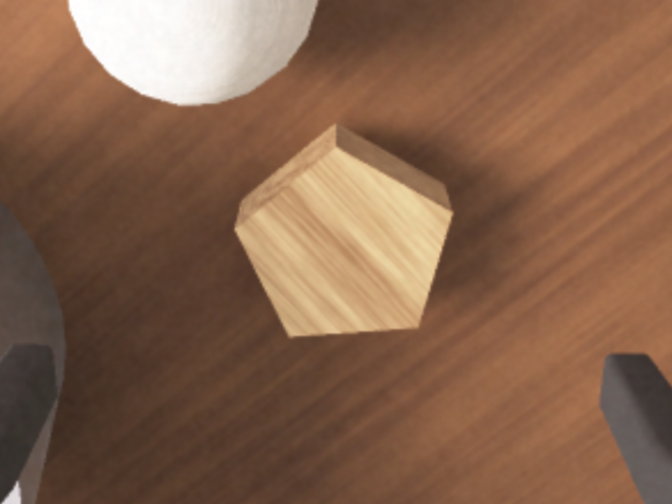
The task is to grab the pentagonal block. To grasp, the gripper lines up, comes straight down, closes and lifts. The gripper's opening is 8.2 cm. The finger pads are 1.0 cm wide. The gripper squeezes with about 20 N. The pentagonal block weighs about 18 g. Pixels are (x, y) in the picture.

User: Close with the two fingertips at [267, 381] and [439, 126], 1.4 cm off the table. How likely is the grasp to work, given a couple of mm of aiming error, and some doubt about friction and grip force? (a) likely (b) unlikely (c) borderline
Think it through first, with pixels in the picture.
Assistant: Way in: clear.
The fingers overlap it by 0.4 cm from their tips.
Width at the pads: 4.8 cm
Once gripped, the pads press on it head-on.
Weight: about 18 g
Center of mass: [345, 237], 0.3 cm horizontally from the middle of where it's gripped
The pads can hold that.
Answer: a
